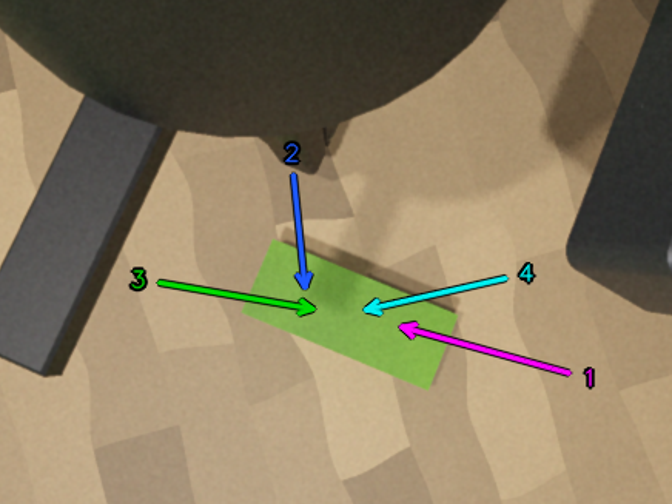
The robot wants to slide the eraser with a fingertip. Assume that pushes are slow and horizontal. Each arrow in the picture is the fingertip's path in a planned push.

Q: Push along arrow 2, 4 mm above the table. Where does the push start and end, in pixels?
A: From [293, 175] to [304, 286]

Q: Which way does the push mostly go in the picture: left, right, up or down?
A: down

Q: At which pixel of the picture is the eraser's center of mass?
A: [349, 314]

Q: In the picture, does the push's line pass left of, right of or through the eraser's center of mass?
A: Left of it

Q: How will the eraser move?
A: It slides, and turns counterclockwise by about 30° (seen from above).
